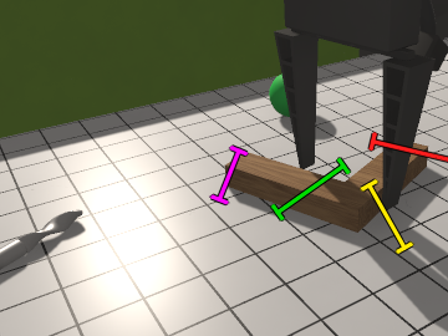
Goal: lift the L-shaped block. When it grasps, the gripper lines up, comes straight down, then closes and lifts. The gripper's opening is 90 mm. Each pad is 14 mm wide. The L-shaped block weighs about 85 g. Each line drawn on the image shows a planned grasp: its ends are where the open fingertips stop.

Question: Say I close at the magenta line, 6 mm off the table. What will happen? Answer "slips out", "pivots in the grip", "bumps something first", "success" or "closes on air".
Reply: slips out
